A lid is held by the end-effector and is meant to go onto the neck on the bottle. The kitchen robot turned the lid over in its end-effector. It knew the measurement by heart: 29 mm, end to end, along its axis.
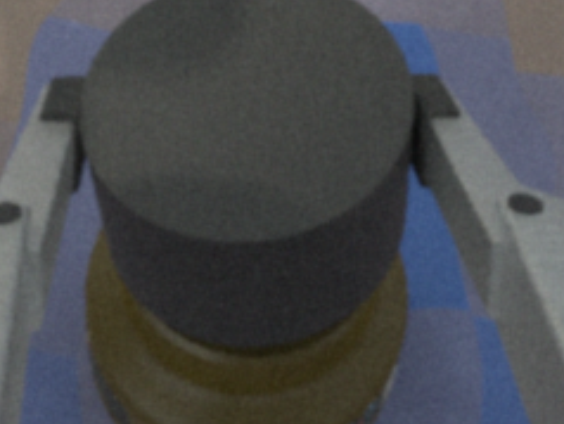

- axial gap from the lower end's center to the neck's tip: 9.8 mm
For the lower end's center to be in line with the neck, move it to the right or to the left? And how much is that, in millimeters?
left, 0.1 mm
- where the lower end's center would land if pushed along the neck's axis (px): x=252, y=228
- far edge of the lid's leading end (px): x=265, y=77
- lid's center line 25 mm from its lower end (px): x=247, y=103
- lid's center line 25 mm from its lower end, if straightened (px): x=263, y=103
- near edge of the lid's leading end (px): x=242, y=347
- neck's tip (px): x=252, y=228
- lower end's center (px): x=255, y=196
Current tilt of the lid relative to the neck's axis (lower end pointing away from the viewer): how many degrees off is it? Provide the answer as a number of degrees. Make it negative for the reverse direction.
1
